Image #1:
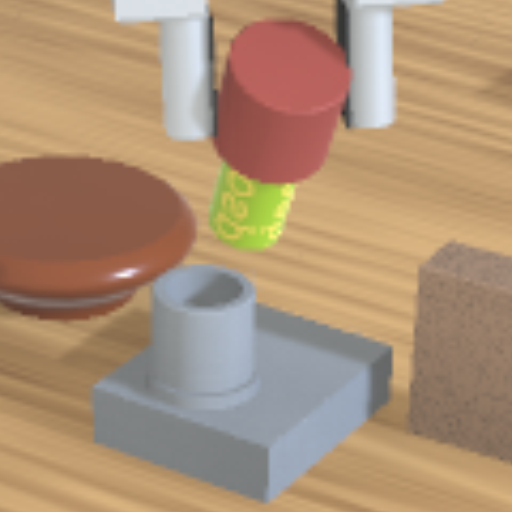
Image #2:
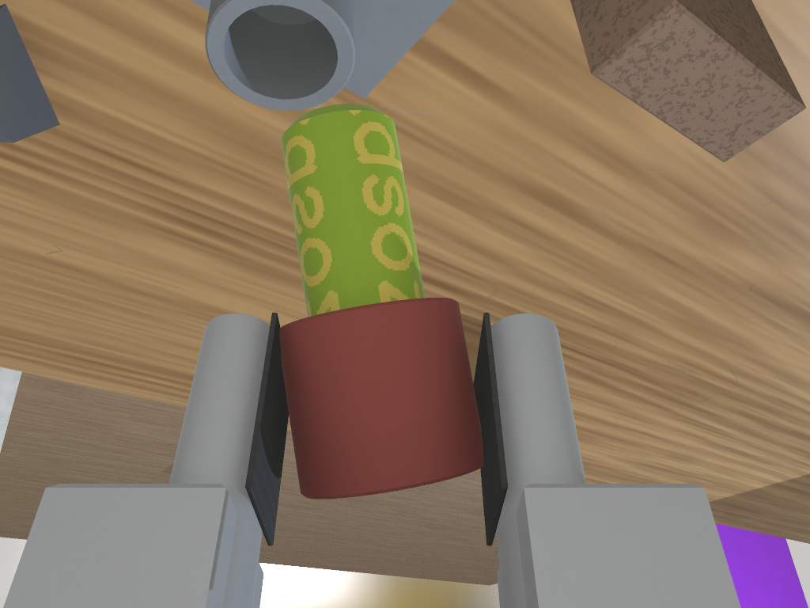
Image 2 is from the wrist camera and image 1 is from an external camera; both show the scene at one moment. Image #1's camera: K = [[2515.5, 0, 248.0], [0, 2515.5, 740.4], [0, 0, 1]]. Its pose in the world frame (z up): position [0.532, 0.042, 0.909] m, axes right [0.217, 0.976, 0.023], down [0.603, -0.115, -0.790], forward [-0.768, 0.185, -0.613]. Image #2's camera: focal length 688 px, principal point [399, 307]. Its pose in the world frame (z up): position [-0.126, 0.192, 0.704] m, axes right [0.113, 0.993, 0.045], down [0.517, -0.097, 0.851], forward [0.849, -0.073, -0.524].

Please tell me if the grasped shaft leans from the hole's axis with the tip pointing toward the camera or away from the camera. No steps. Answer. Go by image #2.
toward
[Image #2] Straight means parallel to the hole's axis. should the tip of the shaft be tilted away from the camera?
yes
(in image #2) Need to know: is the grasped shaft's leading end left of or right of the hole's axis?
right
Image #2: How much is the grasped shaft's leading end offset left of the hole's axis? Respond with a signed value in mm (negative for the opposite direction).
-10.0
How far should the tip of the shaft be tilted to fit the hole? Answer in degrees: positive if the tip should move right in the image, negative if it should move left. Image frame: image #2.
+11°
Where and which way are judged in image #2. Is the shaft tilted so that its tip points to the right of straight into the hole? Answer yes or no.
no
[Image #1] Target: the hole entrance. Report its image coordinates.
[203, 288]
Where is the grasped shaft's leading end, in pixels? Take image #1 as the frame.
[243, 225]
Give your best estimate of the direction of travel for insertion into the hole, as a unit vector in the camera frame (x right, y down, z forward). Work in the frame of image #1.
[-0.02, 0.79, 0.61]
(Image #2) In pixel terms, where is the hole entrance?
[281, 55]
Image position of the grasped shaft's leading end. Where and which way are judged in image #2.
[336, 123]
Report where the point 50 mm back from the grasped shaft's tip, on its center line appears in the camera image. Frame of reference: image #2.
[385, 419]
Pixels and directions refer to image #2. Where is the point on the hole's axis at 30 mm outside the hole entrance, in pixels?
[272, 179]
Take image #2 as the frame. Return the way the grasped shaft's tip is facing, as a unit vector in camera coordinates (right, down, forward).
[-0.17, -0.98, 0.12]
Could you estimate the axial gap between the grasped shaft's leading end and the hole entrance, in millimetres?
17.7 mm
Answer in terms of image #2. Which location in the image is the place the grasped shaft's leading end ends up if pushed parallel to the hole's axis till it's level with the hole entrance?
[336, 54]
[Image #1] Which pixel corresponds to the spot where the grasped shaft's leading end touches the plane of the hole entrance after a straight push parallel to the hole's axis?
[242, 287]
